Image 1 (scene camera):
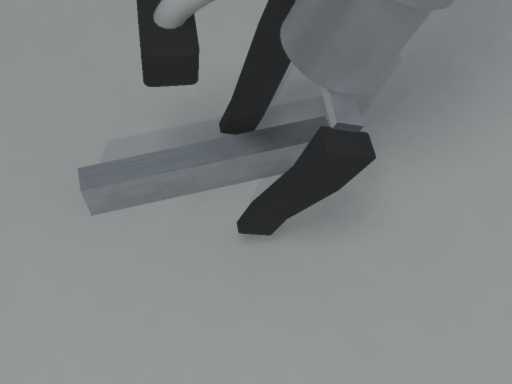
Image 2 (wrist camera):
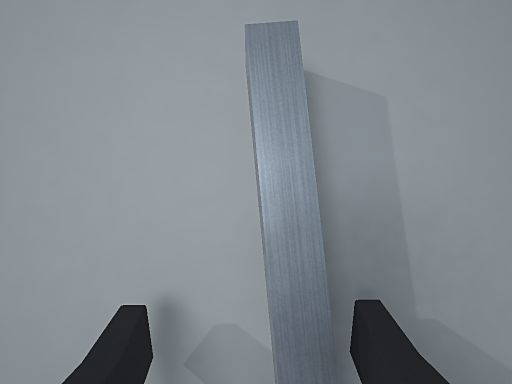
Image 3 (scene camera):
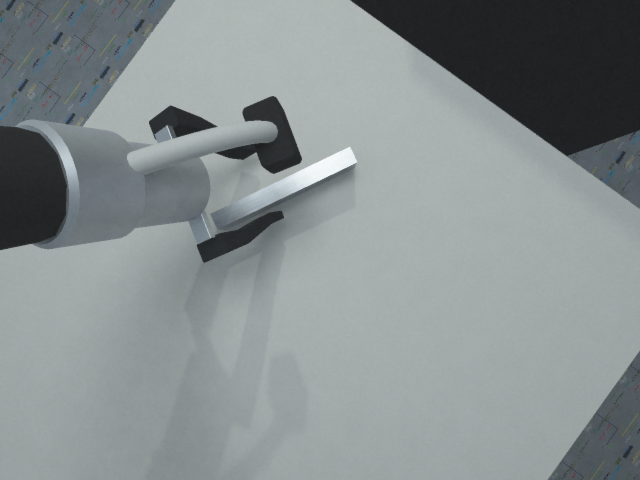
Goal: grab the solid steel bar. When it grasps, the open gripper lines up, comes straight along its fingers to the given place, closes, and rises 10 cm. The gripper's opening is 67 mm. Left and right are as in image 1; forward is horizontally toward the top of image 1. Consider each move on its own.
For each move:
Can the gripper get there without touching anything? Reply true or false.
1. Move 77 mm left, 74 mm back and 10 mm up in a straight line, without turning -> false
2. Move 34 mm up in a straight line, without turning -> true
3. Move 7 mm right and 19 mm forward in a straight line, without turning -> true
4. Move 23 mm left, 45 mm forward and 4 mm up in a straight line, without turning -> false
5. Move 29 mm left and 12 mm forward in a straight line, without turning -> true
